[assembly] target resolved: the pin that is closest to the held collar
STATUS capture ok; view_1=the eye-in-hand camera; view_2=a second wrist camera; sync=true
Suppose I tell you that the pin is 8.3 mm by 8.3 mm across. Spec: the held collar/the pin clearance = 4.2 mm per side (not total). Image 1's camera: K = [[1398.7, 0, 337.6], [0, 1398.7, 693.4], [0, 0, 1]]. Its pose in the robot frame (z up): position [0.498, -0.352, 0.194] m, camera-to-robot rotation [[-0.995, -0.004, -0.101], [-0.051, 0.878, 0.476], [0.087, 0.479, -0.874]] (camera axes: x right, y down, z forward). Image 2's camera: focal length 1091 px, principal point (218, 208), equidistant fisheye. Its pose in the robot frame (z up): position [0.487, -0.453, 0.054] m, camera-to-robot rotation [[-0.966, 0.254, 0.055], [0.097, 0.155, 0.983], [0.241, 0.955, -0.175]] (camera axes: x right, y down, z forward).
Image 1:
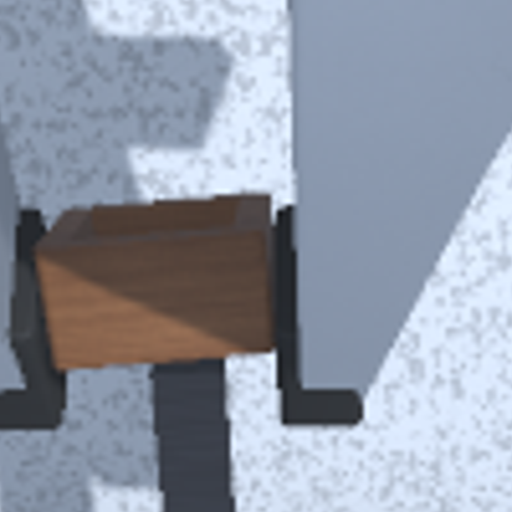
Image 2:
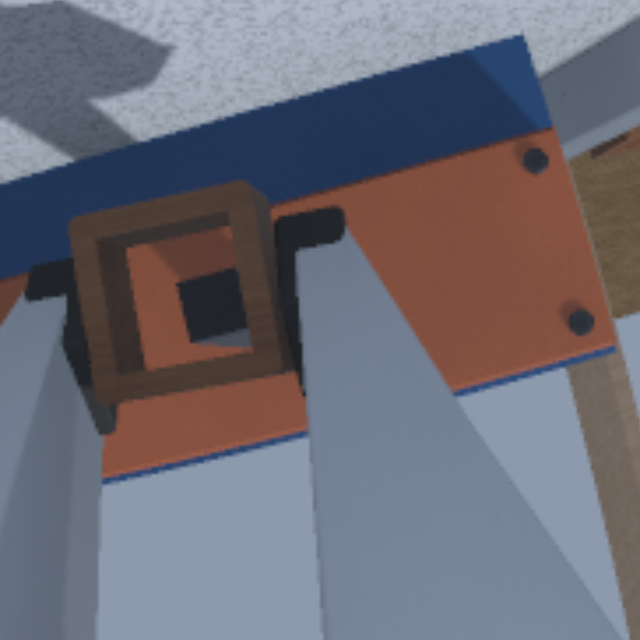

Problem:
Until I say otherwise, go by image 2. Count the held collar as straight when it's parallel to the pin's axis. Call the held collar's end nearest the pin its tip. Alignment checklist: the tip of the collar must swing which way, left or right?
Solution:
left
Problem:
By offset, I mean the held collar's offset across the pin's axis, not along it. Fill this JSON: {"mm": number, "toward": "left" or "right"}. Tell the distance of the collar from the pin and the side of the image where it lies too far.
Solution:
{"mm": 1.6, "toward": "left"}
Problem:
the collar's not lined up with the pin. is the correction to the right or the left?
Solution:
to the right
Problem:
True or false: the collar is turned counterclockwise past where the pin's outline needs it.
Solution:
False
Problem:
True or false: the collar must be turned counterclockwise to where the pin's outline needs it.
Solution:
True
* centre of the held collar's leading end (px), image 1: (173, 334)
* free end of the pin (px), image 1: (188, 362)
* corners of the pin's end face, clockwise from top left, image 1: (151, 354), (224, 350), (226, 371), (149, 374)
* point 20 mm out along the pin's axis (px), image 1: (173, 171)
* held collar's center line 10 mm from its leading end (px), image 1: (161, 240)
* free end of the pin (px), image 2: (212, 305)
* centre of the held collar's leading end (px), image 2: (196, 298)
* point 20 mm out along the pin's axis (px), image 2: (182, 296)
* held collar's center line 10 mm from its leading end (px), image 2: (176, 294)
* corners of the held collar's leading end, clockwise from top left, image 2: (99, 229), (267, 192), (300, 371), (127, 401)
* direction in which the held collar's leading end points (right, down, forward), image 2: [0.22, 0.12, 0.97]
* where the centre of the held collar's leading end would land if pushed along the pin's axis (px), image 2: (201, 299)
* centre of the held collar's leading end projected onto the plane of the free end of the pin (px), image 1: (176, 360)
